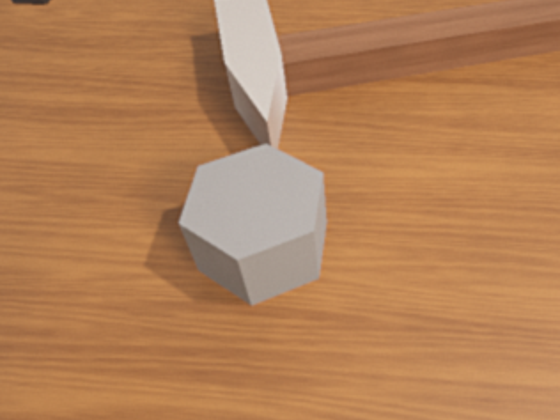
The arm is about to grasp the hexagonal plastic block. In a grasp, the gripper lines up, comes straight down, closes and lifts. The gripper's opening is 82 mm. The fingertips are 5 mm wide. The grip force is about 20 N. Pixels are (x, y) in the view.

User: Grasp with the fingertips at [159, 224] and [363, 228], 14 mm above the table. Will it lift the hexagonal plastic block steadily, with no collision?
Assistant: Yes.
